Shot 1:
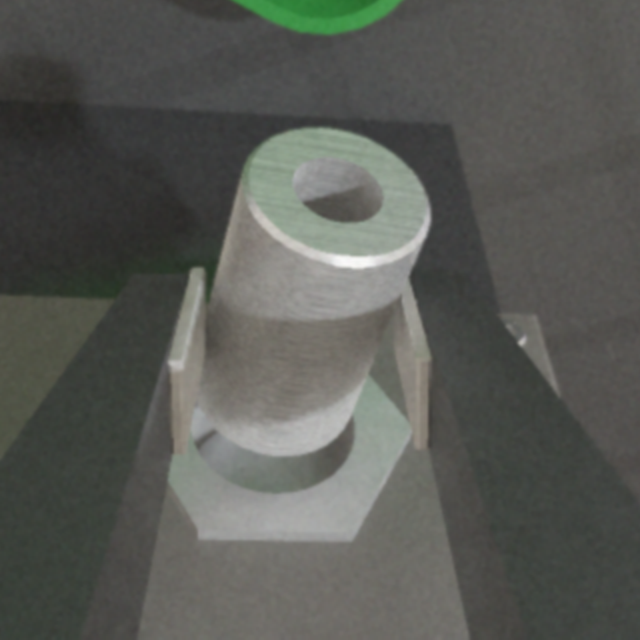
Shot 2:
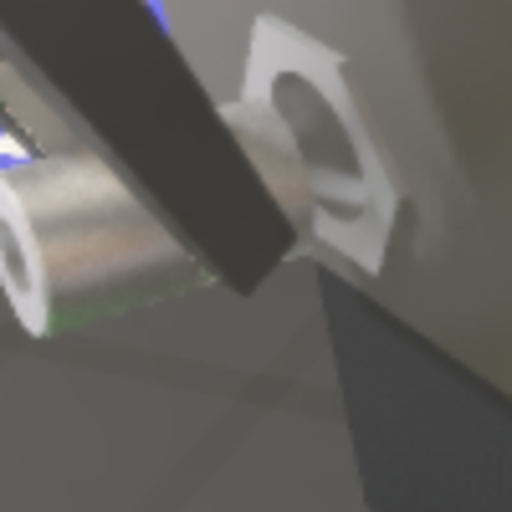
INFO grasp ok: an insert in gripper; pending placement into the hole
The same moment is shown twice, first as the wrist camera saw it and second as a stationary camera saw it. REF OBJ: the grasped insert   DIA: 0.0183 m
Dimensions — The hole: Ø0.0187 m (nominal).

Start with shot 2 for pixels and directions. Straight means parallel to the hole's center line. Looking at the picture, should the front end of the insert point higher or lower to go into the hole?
higher

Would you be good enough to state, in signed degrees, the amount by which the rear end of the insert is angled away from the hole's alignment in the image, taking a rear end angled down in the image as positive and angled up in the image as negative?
-8°

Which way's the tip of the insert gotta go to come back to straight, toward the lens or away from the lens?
Away

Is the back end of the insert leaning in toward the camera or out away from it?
away

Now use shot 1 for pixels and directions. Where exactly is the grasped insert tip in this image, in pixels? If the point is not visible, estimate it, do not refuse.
(273, 383)

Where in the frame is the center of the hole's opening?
(273, 423)

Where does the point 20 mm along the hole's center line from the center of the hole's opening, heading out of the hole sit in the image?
(289, 294)

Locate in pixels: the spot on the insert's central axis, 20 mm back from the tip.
(314, 262)

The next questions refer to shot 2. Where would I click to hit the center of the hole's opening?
(317, 147)

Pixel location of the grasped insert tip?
(279, 176)

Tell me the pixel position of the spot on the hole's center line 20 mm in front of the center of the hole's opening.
(161, 221)

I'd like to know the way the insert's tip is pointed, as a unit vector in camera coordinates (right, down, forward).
[0.82, -0.29, 0.50]

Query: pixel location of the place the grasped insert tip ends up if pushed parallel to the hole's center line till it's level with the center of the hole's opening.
(320, 156)

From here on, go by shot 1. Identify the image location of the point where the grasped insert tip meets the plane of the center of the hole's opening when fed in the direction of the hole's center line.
(270, 416)
